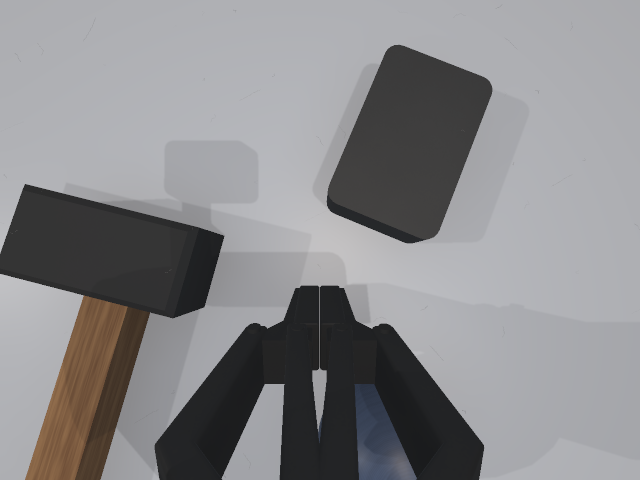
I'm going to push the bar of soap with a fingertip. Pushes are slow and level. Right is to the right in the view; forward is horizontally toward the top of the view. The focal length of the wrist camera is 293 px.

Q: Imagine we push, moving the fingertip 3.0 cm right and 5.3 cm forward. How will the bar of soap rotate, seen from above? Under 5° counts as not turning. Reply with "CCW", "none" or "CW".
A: none
